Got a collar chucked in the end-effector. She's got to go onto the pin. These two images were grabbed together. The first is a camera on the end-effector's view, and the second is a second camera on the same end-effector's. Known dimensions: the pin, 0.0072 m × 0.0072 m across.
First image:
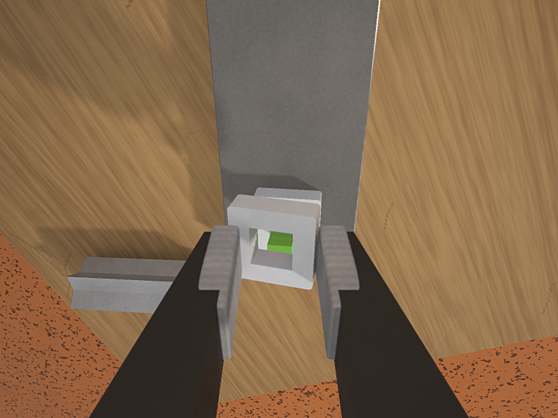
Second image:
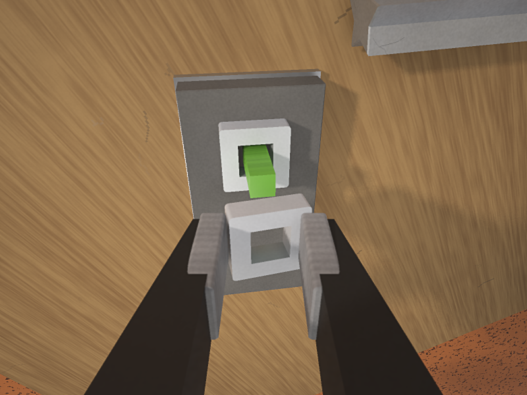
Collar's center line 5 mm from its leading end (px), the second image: (269, 240)
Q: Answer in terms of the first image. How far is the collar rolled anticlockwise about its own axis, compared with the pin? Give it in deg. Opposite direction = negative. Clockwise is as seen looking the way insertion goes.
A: -0.5
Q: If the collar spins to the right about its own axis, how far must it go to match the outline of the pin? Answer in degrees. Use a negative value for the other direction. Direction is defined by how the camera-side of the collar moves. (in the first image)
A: -0.5
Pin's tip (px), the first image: (279, 255)
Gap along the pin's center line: 0.0056 m
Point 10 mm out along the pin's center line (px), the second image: (268, 206)
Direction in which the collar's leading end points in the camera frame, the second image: [-0.25, -0.53, 0.81]
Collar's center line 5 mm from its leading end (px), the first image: (272, 245)
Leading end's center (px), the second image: (264, 229)
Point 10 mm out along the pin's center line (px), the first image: (274, 277)
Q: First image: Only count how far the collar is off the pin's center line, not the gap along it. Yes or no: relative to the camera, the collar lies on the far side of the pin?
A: No
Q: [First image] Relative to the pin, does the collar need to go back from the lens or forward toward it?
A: Back from the lens, 10.8 mm.
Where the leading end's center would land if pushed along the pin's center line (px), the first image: (280, 223)
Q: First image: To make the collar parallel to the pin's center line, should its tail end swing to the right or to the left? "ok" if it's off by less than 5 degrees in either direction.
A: Right
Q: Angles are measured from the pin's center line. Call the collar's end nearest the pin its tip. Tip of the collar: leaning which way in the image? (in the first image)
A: Right
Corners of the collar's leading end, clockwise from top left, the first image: (236, 193), (321, 203), (316, 273), (240, 261)
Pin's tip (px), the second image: (262, 186)
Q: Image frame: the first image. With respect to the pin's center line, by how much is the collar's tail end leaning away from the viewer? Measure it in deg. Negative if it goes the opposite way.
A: 1.6
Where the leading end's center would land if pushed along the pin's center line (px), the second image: (261, 218)
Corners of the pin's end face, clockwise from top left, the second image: (249, 176), (275, 174), (275, 196), (250, 198)
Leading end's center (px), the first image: (277, 234)
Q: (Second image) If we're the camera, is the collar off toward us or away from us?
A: away from us
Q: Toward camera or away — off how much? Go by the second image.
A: 10.7 mm away from the camera.
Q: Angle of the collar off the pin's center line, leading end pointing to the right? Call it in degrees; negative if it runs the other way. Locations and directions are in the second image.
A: -6.3
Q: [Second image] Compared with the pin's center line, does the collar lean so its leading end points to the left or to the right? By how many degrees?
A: Left, 6.3 degrees
